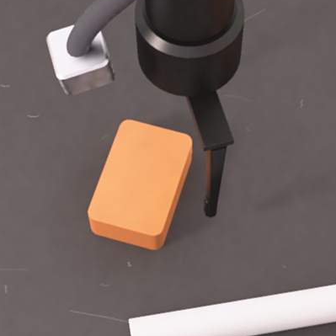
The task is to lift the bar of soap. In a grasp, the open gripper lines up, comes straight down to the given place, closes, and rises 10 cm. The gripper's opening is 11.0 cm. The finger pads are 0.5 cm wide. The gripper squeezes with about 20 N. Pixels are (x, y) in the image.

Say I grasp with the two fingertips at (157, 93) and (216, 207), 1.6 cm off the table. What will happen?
It slips out as the fingers close.
